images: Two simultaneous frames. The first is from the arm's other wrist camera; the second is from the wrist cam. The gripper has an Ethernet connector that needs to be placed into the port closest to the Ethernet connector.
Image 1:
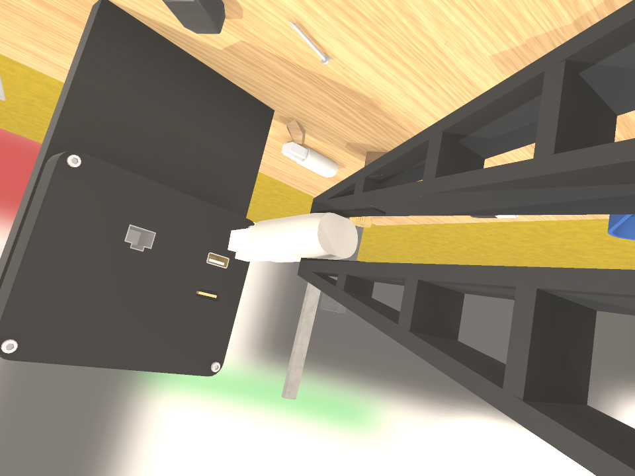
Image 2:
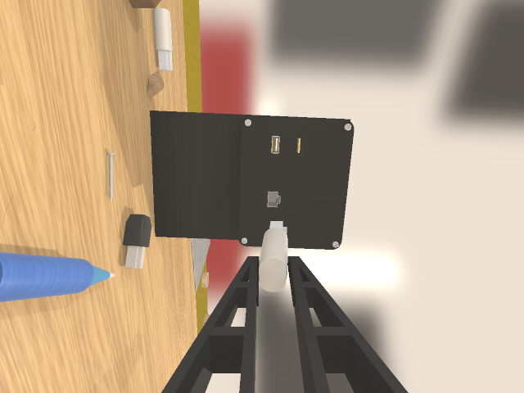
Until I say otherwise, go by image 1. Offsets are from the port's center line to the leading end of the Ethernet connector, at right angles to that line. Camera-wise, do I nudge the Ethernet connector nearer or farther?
nearer
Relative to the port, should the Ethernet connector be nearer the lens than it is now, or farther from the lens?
Nearer
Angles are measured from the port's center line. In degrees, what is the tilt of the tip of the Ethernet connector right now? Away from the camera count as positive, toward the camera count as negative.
+3°
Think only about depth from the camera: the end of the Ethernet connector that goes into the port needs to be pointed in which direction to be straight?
Toward the camera
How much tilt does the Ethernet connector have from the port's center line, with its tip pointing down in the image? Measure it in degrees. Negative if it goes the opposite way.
5
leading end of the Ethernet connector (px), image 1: [243, 244]
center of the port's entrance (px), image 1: [140, 236]
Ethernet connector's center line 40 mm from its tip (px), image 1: [325, 236]
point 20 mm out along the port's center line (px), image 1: [160, 238]
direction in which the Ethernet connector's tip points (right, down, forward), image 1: [-0.68, 0.06, 0.73]
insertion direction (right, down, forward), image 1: [-0.71, -0.04, 0.70]
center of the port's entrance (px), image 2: [272, 199]
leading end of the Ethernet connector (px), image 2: [276, 230]
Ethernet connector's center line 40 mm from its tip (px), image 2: [273, 268]
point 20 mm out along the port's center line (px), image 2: [273, 205]
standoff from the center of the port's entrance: 78.1 mm
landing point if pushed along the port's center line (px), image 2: [272, 198]
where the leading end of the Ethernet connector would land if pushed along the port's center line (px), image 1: [143, 236]
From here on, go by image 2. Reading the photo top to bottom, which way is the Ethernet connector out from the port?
Toward the top
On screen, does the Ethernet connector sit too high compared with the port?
Yes
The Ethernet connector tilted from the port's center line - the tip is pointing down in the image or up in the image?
up
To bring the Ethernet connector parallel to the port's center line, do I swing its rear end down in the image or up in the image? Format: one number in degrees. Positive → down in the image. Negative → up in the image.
-4
